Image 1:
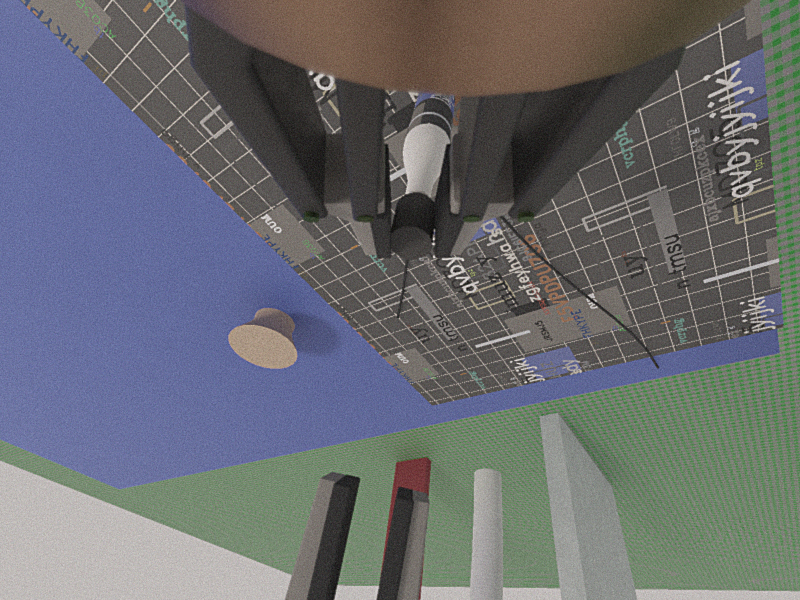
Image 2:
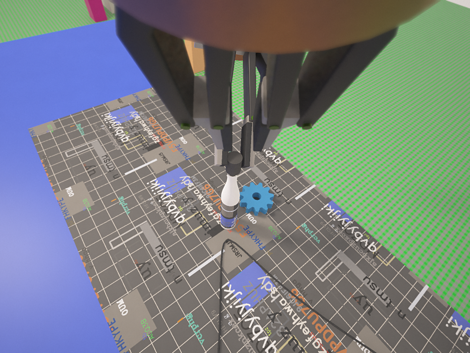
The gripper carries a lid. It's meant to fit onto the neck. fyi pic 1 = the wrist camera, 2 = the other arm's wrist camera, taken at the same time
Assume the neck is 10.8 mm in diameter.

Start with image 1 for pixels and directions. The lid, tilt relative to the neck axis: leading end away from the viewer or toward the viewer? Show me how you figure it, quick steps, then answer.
Leading end at [416, 209]
20 mm back along its center line: [410, 241]
If it were straight, that would be at [410, 238]
The difference has a component of 3.0 px away from the viewer
At about 2.15 px/mm, that's 3.0 / 2.15 = 1.4 mm
Its back end leans asin(1.4 / 20) = 4° that way, so its leading end points toward the viewer
Answer: toward
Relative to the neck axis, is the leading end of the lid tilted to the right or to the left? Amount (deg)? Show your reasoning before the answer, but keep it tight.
Leading end at [416, 209]
20 mm back along its center line: [410, 241]
If it were straight, that would be at [410, 238]
The difference has a component of 0.7 px to the right
At about 2.68 px/mm, that's 0.7 / 2.68 = 0.3 mm
Its back end leans asin(0.3 / 20) = 1° that way, so its leading end points to the left
Answer: left, 1°
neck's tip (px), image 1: [417, 201]
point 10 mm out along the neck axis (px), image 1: [414, 214]
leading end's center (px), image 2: [233, 169]
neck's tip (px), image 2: [232, 173]
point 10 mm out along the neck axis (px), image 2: [233, 167]
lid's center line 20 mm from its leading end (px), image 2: [234, 158]
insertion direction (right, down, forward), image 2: [-0.06, 0.60, 0.80]
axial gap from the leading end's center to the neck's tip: 6.4 mm
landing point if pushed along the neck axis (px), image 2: [232, 173]
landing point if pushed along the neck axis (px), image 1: [417, 200]
